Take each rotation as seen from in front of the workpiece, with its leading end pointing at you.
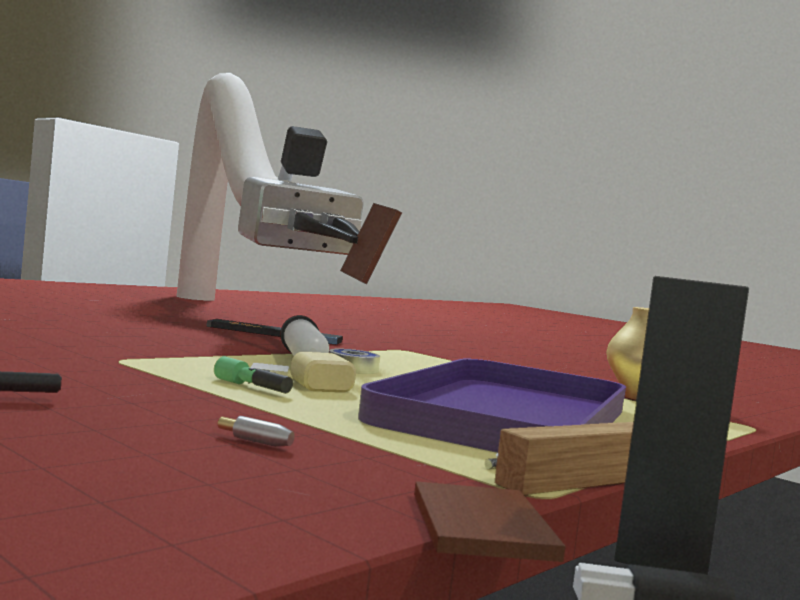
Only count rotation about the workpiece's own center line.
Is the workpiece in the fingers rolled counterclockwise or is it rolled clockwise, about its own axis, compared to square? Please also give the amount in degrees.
Clockwise, 19 deg
